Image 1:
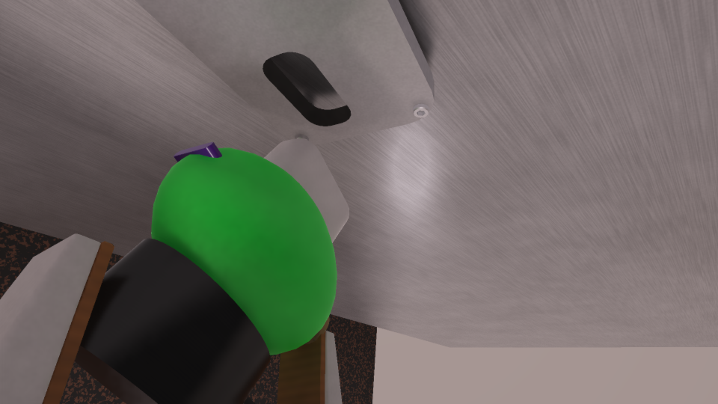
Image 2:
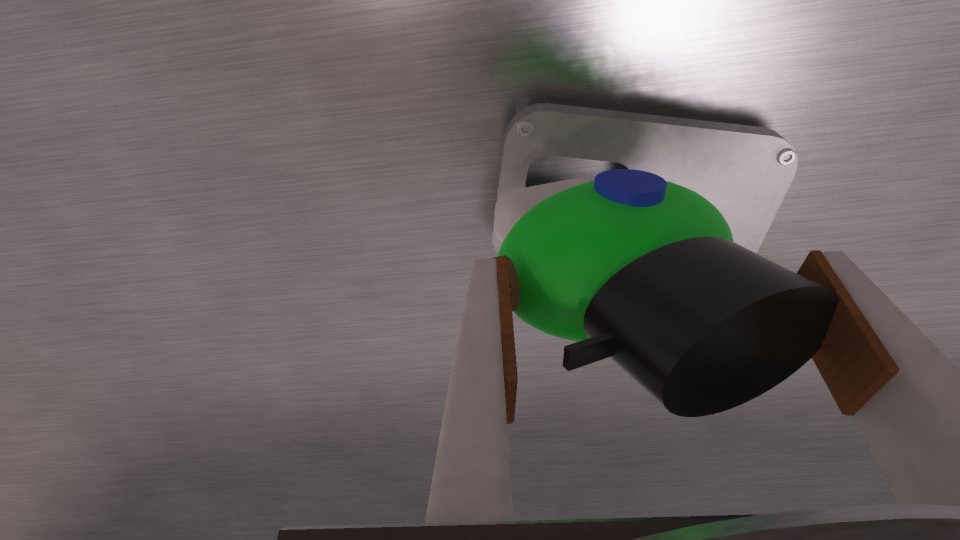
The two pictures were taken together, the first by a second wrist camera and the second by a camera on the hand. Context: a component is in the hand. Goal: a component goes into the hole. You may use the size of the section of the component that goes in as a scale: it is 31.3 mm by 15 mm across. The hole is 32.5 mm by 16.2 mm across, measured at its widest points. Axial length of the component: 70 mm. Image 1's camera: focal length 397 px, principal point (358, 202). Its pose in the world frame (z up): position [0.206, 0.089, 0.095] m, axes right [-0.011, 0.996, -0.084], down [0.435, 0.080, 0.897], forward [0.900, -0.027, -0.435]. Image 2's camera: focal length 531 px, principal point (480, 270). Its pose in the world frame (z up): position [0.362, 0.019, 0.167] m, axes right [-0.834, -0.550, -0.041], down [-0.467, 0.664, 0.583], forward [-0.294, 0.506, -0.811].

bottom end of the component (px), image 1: (316, 181)
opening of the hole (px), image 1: (309, 93)
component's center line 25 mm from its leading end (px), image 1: (269, 236)
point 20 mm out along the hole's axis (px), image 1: (299, 149)
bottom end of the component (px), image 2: (542, 208)
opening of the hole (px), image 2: (578, 182)
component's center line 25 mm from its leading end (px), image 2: (598, 245)
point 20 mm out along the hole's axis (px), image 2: (585, 214)
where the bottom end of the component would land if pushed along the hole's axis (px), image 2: (538, 171)
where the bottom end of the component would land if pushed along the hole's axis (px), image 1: (325, 119)
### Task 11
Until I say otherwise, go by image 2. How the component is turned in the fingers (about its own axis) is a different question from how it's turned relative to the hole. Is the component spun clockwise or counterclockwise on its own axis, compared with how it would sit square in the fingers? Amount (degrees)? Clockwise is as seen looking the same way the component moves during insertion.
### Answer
0°
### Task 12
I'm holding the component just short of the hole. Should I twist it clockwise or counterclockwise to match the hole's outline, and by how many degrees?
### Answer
Clockwise, 5 degrees.
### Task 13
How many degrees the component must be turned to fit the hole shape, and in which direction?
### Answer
5° clockwise
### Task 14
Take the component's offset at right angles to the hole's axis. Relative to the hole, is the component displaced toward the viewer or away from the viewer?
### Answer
Toward the viewer
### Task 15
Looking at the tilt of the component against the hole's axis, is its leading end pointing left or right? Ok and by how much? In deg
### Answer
29° left
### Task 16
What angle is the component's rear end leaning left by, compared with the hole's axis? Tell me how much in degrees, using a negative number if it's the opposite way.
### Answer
-29
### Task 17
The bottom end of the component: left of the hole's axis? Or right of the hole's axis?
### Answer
left
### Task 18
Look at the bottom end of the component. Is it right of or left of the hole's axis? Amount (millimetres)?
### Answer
11.3 mm left
